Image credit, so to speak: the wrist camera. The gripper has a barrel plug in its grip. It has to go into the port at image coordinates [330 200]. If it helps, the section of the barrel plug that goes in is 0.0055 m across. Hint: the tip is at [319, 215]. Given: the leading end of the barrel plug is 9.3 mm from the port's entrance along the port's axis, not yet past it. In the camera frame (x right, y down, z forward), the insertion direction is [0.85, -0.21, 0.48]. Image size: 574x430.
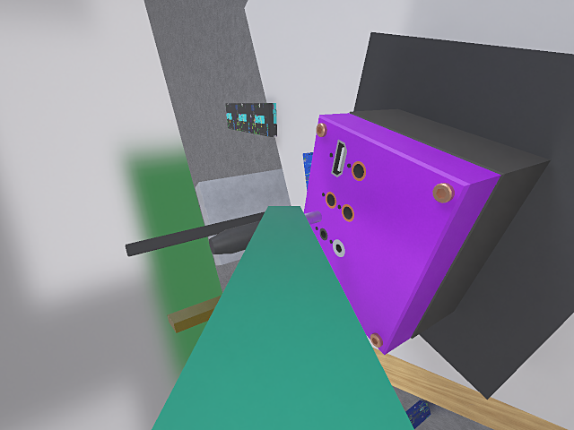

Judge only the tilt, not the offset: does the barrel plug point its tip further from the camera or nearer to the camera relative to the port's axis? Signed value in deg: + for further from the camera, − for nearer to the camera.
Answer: 0.5
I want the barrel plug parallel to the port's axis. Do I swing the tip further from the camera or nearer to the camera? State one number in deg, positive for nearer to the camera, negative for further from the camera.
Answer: 0.5
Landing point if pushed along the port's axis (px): [334, 211]
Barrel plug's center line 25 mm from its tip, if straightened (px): [273, 228]
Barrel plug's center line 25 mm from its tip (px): [274, 228]
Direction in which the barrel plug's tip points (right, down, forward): [0.84, -0.22, 0.49]
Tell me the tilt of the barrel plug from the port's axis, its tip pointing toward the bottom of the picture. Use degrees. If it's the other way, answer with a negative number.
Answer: -0.6
